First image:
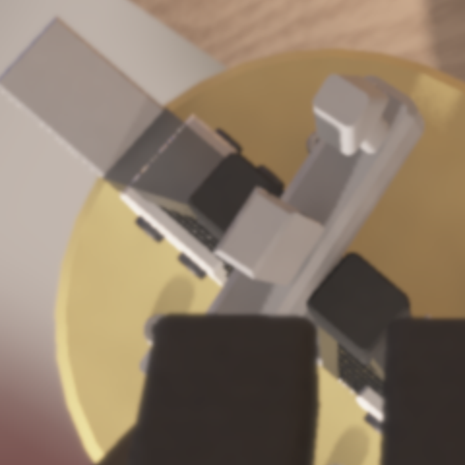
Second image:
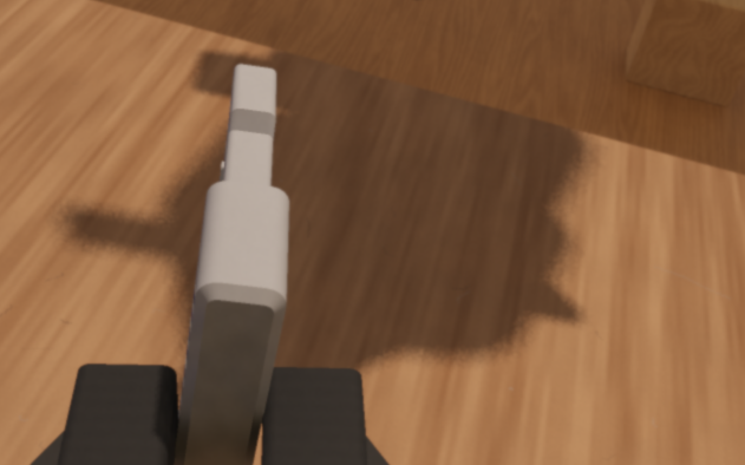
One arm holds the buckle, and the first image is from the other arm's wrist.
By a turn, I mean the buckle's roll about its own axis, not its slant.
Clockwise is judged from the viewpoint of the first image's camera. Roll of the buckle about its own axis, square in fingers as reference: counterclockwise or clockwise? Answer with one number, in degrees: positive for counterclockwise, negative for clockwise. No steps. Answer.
7
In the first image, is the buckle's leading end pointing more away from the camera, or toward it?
Toward
